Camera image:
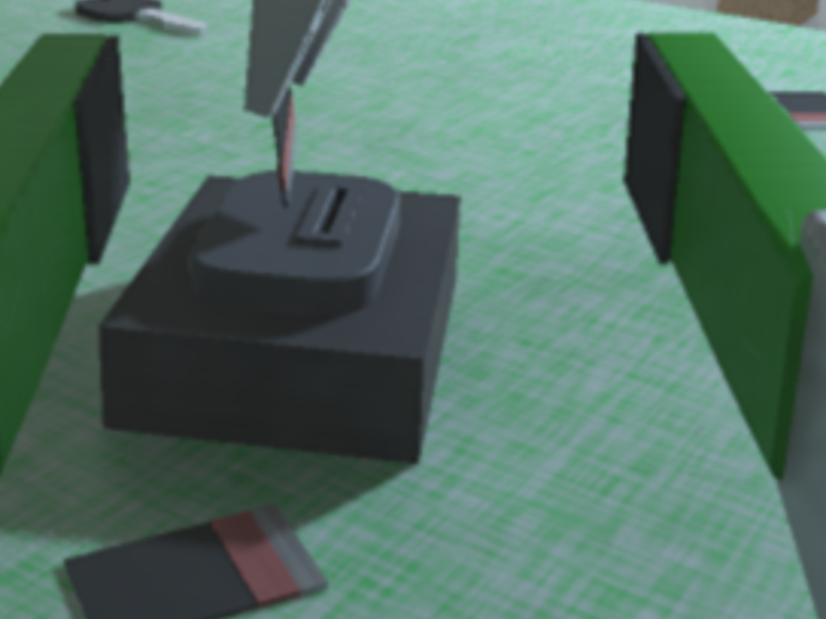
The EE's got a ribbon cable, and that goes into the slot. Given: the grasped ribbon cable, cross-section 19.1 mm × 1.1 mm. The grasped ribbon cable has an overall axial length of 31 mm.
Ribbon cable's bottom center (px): [290, 170]
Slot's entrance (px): [332, 209]
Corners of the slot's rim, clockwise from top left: [335, 187], [347, 188], [327, 232], [315, 231]
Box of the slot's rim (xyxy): [315, 187, 347, 232]
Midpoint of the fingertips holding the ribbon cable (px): [277, 95]
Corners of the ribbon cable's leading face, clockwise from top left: [291, 134], [297, 134], [288, 208], [282, 208]
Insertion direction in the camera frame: [-0.02, 0.94, 0.34]
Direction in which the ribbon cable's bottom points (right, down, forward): [0.07, 0.75, 0.66]
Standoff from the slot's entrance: 5.0 mm
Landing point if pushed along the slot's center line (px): [290, 196]
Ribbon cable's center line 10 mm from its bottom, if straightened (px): [290, 117]

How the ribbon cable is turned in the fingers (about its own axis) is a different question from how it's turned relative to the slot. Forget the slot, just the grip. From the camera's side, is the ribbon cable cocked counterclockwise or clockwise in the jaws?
counterclockwise

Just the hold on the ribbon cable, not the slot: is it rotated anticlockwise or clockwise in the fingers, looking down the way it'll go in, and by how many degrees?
Anticlockwise, 5°

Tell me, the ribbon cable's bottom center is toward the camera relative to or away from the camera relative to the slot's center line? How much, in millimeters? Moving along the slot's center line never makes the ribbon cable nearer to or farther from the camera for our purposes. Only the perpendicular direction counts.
5.7 mm away

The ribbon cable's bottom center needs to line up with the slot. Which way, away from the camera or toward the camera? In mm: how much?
5.7 mm toward

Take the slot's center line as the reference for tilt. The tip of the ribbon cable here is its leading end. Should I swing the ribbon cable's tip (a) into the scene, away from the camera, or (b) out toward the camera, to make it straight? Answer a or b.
b

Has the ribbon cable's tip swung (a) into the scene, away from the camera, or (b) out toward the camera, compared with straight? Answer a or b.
a

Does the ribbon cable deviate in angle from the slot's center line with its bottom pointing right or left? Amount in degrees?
5 deg right

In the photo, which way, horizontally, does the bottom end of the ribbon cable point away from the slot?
Right

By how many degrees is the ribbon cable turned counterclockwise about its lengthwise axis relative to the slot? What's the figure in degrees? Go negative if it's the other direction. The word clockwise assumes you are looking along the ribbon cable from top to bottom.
6

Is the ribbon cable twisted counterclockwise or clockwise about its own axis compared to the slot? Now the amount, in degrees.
6 deg counterclockwise
